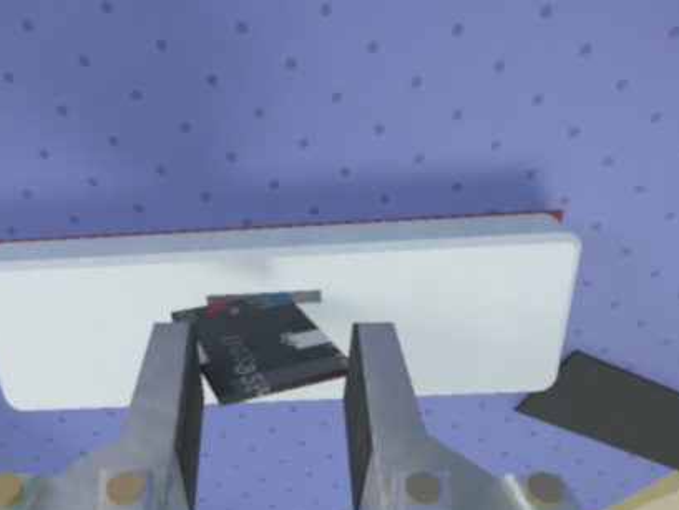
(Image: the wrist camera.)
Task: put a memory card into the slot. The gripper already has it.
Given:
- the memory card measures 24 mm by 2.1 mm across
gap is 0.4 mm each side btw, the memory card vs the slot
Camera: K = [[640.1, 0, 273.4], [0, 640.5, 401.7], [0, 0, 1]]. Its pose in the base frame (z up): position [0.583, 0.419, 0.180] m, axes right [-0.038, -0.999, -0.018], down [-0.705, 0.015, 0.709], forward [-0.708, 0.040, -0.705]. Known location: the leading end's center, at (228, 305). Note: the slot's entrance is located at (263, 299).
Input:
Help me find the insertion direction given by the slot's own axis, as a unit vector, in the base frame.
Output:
[-0.23, -0.01, -0.97]
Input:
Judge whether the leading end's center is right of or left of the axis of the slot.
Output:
left
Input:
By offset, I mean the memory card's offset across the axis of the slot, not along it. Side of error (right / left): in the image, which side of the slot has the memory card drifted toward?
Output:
Left
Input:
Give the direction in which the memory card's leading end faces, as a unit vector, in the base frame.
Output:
[-0.15, 0.39, -0.91]
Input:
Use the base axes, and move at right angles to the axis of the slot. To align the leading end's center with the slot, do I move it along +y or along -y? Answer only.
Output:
-y
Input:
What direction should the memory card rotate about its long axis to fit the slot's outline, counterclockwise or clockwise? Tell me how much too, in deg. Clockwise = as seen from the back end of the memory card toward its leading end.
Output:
counterclockwise, 2°
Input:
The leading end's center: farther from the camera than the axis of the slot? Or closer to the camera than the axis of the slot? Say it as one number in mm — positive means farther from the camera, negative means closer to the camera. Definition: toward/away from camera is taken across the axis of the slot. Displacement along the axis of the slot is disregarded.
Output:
0
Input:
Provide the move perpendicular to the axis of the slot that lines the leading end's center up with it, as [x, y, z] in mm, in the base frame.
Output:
[-1.9, -6.8, 0.5]
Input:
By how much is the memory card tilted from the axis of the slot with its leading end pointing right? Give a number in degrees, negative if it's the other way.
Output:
-24
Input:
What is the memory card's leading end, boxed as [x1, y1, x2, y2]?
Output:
[170, 290, 282, 321]
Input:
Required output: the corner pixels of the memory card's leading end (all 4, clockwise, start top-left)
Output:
(170, 311), (282, 290), (282, 299), (171, 321)
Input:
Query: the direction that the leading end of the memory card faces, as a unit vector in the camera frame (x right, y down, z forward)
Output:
[-0.37, -0.53, 0.76]
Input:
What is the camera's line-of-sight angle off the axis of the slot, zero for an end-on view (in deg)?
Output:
23°
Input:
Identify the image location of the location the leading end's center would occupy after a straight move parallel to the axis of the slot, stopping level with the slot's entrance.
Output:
(231, 291)
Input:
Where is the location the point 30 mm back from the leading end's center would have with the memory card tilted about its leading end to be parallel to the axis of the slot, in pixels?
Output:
(211, 378)
